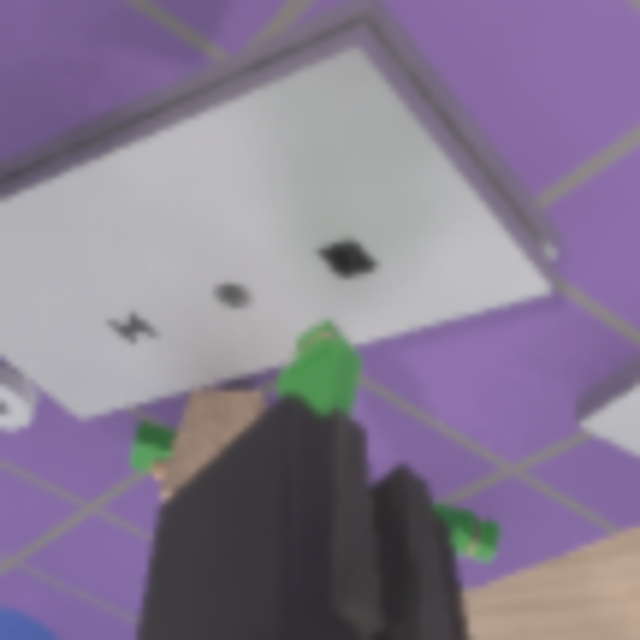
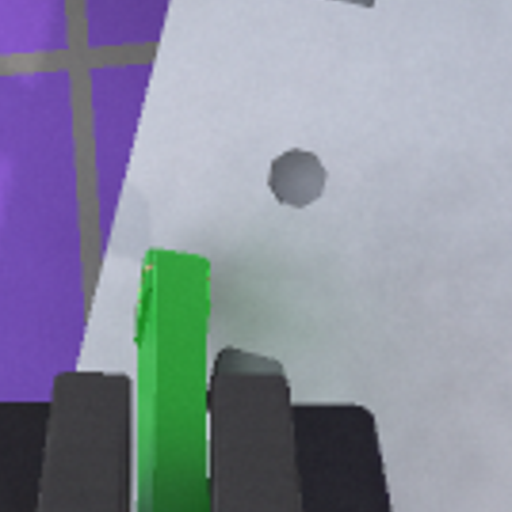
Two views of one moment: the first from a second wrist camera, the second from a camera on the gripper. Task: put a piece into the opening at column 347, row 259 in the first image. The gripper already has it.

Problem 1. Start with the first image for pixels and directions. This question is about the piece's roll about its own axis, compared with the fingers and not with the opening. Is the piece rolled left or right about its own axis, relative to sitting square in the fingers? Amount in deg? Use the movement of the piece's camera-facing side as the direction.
right, 9 deg

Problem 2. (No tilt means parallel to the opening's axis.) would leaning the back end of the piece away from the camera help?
yes

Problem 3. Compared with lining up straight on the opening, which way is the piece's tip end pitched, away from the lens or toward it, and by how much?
Away from the lens, 23°

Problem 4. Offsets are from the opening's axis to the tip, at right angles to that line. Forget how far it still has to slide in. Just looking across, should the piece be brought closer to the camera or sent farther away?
closer

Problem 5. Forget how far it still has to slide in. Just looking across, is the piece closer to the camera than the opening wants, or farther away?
farther away

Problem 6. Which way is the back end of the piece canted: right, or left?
It's canted right.

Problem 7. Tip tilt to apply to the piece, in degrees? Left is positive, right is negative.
-4°

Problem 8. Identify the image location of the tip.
(324, 342)

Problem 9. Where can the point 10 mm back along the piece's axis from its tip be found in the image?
(319, 381)

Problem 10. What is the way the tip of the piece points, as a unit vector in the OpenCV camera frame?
[0.08, -0.55, 0.83]

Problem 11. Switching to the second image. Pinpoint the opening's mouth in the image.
(244, 387)

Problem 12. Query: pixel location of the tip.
(173, 279)

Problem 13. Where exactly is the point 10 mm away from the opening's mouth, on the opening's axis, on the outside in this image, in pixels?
(231, 400)

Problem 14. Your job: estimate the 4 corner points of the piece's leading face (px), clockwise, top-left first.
(146, 245), (211, 255), (199, 313), (135, 303)

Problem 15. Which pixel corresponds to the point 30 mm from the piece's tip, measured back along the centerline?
(171, 450)

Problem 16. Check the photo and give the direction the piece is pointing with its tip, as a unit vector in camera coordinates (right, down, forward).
[-0.01, -0.30, 0.95]

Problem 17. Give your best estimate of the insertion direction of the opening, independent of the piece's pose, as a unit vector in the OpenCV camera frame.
[0.15, 0.08, 0.99]

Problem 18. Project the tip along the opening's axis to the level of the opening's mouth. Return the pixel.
(182, 277)

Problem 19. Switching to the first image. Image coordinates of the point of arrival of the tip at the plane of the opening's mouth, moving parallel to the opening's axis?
(332, 310)
